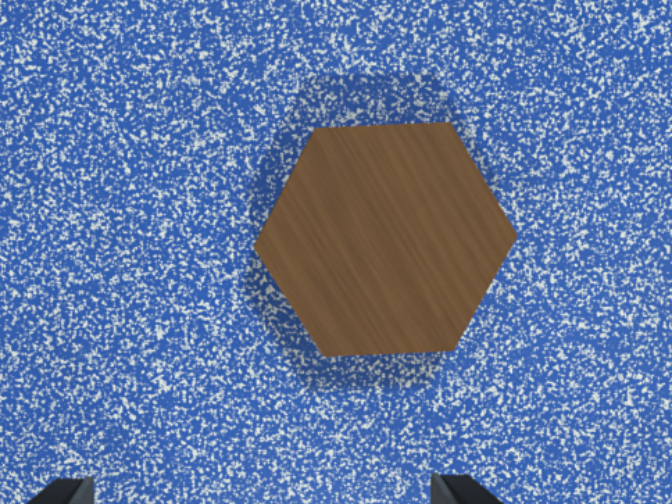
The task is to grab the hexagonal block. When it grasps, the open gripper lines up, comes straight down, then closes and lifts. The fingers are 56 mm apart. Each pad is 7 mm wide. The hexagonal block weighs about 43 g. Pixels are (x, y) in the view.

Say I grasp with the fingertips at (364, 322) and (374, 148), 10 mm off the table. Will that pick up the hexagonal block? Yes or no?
No
